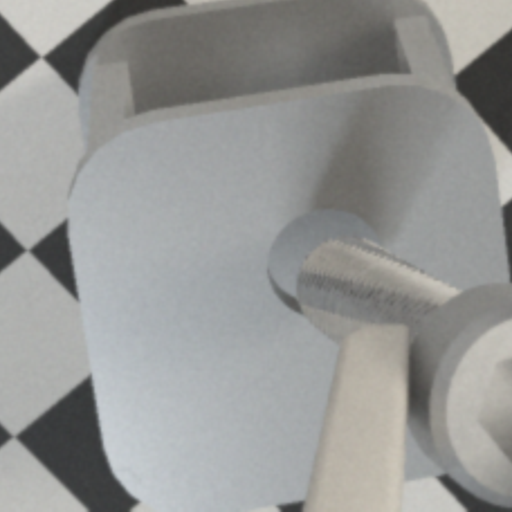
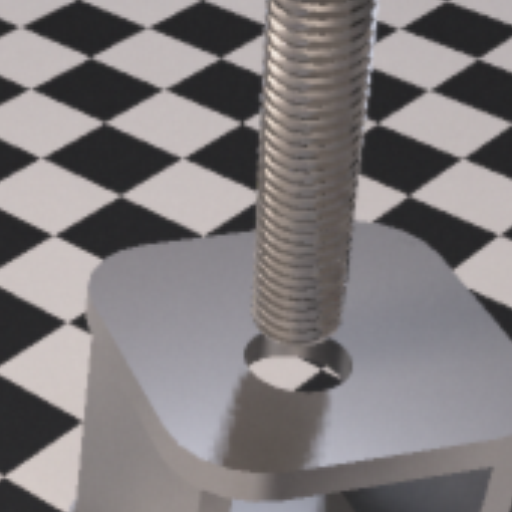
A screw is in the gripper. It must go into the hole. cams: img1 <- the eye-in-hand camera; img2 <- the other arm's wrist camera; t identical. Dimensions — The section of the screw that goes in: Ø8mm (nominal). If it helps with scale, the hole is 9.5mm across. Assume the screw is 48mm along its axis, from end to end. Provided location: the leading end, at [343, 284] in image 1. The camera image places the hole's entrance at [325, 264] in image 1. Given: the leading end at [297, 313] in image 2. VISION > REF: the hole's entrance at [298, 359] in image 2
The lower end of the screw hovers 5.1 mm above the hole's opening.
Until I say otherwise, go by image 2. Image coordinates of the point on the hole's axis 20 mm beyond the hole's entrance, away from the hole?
[334, 157]
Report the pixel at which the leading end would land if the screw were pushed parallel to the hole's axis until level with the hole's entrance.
[288, 362]
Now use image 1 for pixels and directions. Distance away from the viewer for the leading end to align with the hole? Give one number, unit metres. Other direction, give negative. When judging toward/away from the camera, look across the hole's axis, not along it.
0.0002
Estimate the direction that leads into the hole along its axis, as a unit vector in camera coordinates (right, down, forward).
[-0.16, -0.21, 0.96]
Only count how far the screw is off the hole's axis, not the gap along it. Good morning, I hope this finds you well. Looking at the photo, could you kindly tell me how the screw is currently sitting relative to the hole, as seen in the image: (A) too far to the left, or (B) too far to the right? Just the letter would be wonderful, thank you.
B
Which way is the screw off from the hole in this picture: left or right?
right
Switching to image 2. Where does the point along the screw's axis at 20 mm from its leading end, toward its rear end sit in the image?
[310, 145]
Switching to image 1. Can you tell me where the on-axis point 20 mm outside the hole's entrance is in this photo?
[345, 371]
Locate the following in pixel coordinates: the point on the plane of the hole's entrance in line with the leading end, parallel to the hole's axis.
[338, 259]
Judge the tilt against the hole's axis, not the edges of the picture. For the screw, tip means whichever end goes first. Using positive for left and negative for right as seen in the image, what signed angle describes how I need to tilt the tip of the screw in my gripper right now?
-12°
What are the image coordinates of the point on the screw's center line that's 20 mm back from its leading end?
[410, 327]
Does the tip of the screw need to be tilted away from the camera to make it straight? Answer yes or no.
no
